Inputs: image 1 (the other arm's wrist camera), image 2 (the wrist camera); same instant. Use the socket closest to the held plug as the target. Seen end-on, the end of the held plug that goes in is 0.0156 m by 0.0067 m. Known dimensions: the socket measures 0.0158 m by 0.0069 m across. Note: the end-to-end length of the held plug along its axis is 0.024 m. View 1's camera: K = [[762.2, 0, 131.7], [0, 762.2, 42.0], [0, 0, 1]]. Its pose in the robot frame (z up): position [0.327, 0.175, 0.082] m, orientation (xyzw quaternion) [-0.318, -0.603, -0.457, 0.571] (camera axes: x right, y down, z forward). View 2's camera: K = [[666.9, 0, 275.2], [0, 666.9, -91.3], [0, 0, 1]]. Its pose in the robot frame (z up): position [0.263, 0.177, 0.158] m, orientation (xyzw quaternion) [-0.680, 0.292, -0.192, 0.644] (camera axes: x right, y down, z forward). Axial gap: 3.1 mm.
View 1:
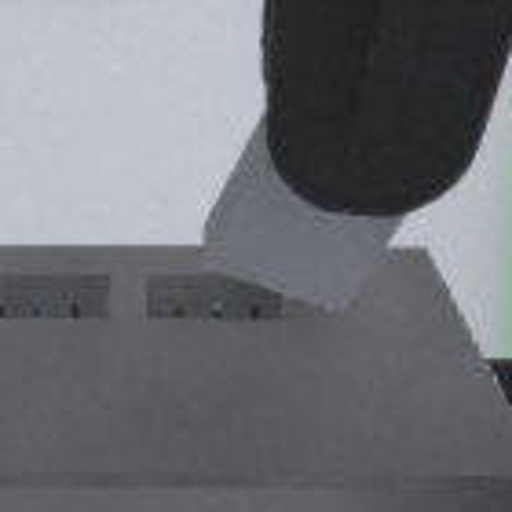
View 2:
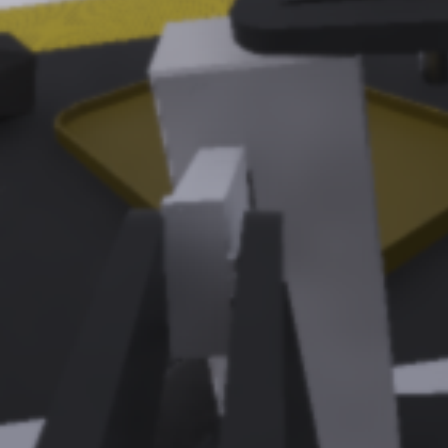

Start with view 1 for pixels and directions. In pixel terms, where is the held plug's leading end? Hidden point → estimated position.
(269, 271)
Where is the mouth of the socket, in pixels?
(217, 295)
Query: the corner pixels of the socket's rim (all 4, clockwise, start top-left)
(145, 273), (284, 274), (296, 319), (146, 318)
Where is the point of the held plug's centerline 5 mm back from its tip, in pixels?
(289, 236)
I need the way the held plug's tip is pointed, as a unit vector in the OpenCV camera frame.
[-0.36, 0.85, 0.38]
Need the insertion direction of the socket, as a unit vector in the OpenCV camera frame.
[0.00, 0.91, 0.41]
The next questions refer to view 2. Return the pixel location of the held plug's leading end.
(226, 200)
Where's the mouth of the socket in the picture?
(235, 214)
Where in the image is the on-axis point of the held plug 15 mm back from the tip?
(210, 243)
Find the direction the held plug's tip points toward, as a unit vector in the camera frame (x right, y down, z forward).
[0.06, 0.07, 1.00]
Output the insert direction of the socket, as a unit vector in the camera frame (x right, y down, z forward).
[0.02, -0.30, 0.95]
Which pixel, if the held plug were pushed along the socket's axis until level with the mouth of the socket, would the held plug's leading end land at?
(227, 185)
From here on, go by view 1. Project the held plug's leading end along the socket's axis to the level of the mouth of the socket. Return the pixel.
(267, 293)
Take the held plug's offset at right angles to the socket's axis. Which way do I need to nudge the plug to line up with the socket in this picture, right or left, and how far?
Left, 5.3 mm
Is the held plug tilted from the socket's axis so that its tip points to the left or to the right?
Left
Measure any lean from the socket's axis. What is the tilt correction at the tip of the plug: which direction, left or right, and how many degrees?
Right, 21°
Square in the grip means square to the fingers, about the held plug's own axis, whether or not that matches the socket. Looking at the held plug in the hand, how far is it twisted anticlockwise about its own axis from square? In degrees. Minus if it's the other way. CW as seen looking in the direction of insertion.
5
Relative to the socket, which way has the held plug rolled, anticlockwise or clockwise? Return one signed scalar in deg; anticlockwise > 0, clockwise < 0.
-2
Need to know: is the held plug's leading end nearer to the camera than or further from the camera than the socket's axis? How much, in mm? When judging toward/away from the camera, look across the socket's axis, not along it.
1.3 mm further
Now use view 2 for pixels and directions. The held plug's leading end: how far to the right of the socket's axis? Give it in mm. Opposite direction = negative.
-1.7
